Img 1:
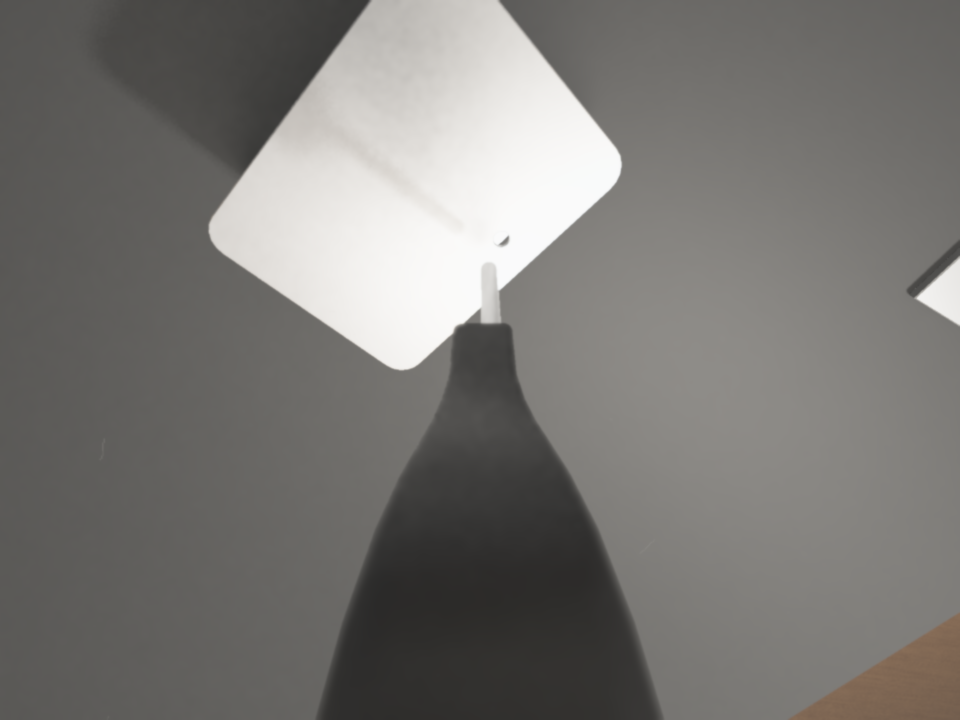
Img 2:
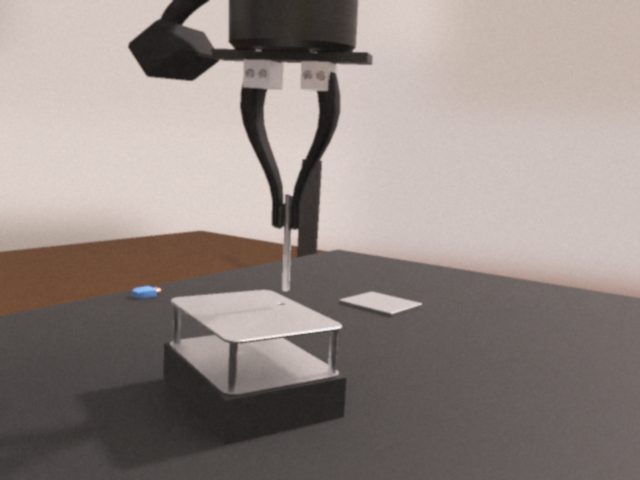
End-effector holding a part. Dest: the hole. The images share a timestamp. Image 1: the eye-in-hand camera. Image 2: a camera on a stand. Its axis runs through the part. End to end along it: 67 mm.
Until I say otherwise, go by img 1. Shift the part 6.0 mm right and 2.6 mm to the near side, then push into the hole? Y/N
No. Tilt the part's back end 5° right, pivoting on its tip. Then make that move, and push it straight in.
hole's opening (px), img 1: (501, 239)
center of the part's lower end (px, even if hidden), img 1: (488, 267)
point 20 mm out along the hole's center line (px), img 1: (510, 267)
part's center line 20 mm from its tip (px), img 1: (490, 300)
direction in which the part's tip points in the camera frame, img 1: [0.00, -0.58, 0.81]
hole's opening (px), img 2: (281, 304)
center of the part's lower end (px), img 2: (285, 290)
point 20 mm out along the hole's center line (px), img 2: (282, 276)
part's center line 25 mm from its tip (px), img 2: (286, 255)
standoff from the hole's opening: 11.3 mm
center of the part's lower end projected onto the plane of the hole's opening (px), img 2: (285, 306)
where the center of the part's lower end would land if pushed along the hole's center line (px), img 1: (485, 252)
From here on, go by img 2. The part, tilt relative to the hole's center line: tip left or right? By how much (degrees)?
1° right
